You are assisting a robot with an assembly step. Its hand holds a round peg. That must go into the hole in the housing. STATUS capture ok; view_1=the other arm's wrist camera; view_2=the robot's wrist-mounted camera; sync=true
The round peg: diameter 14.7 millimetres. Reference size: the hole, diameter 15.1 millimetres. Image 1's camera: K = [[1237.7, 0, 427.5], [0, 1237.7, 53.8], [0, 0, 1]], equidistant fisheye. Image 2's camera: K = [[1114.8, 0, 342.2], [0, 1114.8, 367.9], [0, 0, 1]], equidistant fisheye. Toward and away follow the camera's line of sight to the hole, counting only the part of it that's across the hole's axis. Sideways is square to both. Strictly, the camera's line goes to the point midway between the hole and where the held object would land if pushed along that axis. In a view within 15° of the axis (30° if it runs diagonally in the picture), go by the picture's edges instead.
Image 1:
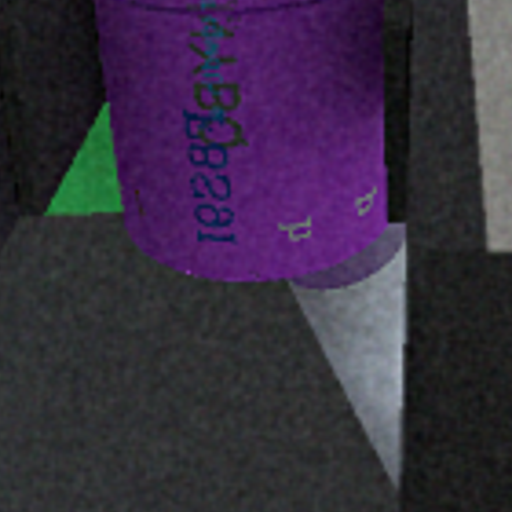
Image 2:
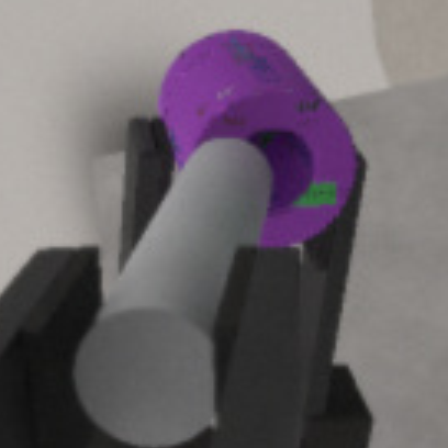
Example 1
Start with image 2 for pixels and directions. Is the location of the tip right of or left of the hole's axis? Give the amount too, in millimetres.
Left, 7.4 mm

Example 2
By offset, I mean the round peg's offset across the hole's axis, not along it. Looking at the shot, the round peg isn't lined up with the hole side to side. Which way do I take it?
Right

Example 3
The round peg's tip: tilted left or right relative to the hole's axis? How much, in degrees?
Right, 10 degrees

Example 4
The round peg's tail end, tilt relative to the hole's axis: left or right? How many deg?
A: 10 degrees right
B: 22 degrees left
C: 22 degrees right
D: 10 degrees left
D

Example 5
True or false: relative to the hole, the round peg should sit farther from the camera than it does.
True

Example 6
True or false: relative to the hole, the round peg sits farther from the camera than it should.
False

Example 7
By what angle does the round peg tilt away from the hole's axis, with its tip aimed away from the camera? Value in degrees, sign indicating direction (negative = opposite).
15
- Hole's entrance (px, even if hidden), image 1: (259, 203)
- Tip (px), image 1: (343, 241)
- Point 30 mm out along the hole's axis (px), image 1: (279, 411)
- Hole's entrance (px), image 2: (273, 172)
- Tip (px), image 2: (227, 181)
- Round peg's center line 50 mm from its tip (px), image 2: (187, 280)
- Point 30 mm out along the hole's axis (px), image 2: (316, 248)
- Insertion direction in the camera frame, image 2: [-0.27, -0.52, 0.81]
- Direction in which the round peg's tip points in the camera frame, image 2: [0.00, -0.40, 0.92]
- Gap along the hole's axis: 5.0 mm
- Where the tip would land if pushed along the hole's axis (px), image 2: (222, 170)
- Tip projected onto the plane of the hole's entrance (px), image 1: (341, 203)

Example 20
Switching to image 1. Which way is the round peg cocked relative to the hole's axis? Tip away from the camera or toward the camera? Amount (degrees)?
Toward, 5 degrees
